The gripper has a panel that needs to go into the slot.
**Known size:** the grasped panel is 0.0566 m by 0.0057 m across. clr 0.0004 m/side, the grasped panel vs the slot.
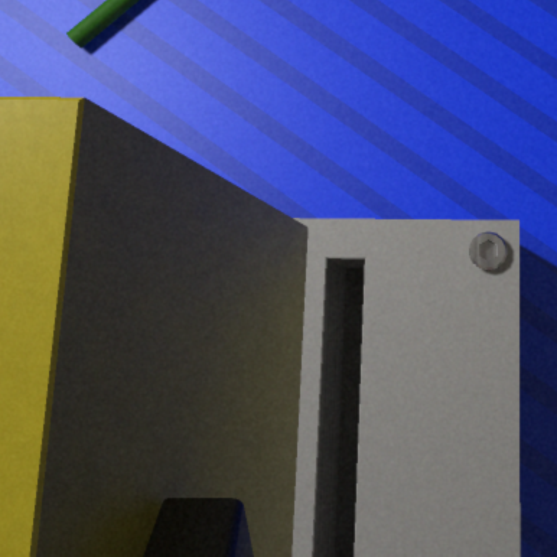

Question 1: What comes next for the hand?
It's lined up and straight, so push it straight in.

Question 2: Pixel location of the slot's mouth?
[338, 431]

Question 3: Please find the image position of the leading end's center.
[269, 485]

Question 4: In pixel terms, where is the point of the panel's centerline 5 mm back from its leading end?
[258, 493]

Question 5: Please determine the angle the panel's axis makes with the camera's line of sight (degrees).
16°

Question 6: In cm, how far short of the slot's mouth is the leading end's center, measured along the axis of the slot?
Can't tell exactly when looking along the axis: about 4.10 to 5.80 cm. A side view would settle it.

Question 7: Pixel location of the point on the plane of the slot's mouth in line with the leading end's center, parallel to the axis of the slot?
[339, 430]

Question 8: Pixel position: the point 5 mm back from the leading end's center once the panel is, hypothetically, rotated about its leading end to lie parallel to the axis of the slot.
[258, 493]
